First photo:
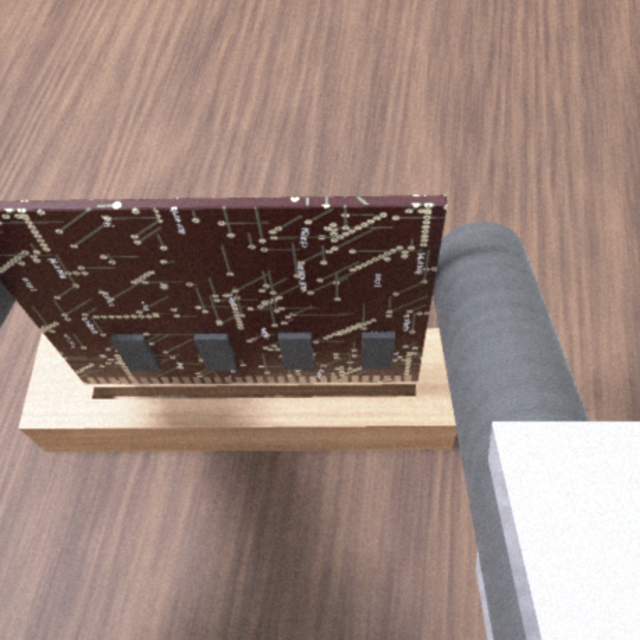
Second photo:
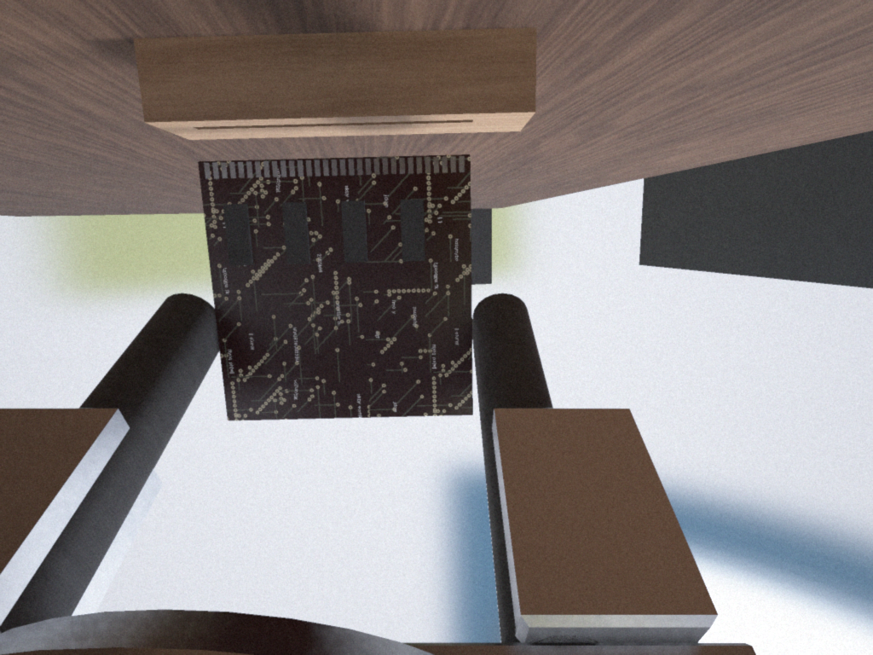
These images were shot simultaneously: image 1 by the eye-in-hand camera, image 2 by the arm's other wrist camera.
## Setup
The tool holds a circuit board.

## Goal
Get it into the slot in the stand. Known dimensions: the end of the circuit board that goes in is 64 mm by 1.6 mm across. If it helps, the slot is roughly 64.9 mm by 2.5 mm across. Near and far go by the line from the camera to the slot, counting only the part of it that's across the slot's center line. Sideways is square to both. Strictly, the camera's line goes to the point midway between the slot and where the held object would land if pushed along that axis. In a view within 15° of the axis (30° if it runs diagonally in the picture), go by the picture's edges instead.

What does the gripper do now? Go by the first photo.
It's lined up and straight, so slide it straight in.
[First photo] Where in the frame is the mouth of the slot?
(253, 391)
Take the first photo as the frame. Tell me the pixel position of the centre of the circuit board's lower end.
(251, 379)
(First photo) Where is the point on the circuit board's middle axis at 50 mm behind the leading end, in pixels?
(212, 257)
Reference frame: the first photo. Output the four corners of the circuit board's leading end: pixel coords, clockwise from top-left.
(92, 376), (411, 374), (412, 382), (90, 385)
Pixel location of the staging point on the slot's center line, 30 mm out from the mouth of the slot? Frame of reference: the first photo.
(234, 332)
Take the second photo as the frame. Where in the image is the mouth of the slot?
(334, 124)
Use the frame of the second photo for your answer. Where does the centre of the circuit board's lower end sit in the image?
(334, 158)
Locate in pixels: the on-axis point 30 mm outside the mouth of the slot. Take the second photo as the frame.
(342, 254)
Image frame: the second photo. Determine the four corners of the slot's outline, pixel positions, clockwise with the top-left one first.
(194, 127), (472, 119), (471, 122), (199, 129)
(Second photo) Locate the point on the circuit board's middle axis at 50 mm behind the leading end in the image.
(347, 363)
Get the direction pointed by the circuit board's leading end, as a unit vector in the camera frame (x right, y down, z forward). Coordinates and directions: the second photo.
[-0.02, -0.98, -0.19]
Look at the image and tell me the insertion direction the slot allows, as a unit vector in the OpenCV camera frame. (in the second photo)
[-0.02, -0.98, -0.19]
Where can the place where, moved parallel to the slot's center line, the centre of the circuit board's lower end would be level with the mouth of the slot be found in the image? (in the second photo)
(332, 124)
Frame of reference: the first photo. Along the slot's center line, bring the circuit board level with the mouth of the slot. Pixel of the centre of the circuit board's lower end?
(255, 392)
